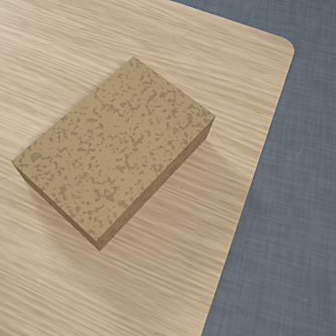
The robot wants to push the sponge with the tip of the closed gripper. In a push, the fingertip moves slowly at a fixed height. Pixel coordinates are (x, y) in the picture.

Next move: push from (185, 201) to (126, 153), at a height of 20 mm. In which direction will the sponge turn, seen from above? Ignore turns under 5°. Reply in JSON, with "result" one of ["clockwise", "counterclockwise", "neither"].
{"result": "neither"}
